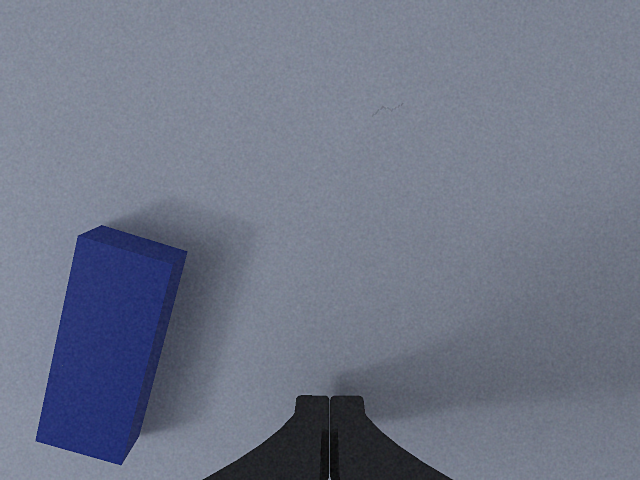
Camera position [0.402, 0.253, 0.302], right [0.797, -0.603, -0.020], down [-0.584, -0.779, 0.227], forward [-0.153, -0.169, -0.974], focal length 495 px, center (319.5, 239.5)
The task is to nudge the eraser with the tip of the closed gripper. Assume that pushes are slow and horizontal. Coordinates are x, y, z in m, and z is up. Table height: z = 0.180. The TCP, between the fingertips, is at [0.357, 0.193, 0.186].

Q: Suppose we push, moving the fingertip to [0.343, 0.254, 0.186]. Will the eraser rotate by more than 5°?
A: Yes
